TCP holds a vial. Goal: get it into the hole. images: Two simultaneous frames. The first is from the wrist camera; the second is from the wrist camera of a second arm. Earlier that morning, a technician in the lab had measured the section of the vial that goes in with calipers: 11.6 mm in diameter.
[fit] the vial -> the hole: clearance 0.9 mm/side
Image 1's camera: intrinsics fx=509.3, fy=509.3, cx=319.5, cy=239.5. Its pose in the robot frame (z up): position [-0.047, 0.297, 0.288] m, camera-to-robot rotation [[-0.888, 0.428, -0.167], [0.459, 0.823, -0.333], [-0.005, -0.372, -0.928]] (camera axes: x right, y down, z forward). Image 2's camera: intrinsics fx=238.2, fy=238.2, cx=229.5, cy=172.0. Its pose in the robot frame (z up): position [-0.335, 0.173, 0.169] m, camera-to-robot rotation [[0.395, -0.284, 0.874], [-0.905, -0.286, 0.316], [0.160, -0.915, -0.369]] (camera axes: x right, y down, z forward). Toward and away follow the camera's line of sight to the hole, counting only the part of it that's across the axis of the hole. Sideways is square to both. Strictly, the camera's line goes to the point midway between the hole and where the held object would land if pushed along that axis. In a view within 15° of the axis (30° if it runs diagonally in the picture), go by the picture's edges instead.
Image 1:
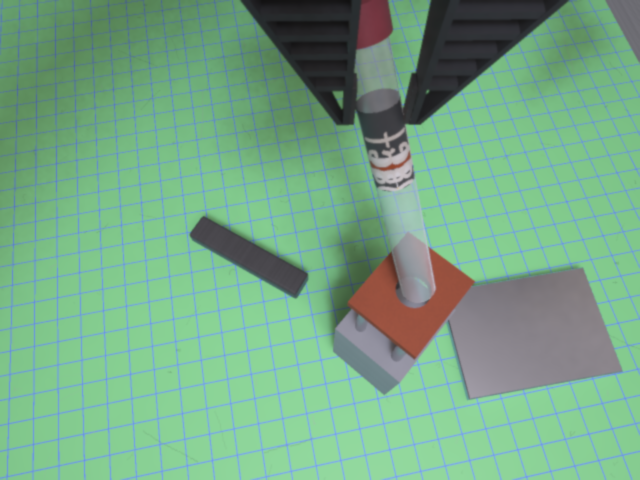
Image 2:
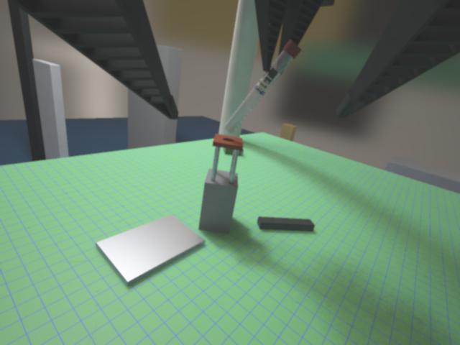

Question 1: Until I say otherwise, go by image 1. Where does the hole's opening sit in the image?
(413, 290)
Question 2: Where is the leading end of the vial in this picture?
(418, 290)
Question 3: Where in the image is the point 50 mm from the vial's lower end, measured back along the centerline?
(394, 177)
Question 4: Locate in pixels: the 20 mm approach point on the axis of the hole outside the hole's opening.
(423, 273)
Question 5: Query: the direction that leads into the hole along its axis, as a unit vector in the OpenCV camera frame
[0.01, 0.37, 0.93]
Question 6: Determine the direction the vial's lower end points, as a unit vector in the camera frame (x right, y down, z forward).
[0.27, 0.71, 0.65]
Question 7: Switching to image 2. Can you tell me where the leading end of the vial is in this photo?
(228, 129)
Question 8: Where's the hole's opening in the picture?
(228, 139)
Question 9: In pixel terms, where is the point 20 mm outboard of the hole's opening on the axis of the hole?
(231, 121)
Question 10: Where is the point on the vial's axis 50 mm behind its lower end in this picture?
(258, 91)
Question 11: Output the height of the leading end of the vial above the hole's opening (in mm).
10.0 mm
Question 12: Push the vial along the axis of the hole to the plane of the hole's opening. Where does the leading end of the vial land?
(226, 138)
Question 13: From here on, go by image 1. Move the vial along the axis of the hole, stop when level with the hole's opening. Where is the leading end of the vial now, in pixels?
(414, 298)
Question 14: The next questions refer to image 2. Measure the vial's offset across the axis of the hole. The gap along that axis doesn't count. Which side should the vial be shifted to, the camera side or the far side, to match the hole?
The camera side, 2.4 mm.
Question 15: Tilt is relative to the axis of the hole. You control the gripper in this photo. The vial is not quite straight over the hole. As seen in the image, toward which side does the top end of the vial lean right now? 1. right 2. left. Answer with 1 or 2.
1
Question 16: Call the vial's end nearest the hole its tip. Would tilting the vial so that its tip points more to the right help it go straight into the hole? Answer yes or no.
yes
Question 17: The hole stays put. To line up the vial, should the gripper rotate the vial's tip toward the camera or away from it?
Rotate the tip 9.4° toward the camera.
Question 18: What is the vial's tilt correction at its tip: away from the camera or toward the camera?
The tip needs 9.4° toward the camera.
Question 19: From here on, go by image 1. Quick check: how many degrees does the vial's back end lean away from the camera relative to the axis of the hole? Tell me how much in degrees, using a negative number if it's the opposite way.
13.2
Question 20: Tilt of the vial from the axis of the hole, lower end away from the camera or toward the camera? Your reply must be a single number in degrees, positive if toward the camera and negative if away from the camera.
13.2
